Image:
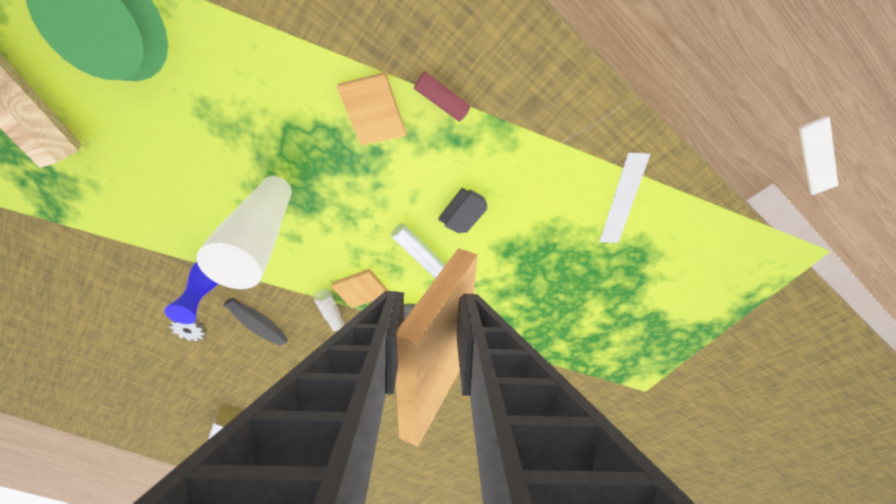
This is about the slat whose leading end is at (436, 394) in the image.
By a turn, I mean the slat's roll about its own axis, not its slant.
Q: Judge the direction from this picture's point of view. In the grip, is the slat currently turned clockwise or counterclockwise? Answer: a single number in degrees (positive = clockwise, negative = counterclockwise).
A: 26
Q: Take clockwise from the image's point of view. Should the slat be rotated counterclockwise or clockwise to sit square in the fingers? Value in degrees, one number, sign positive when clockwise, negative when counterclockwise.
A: -26
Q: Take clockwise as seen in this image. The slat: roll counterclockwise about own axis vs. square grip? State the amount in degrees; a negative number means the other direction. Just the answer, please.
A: -26
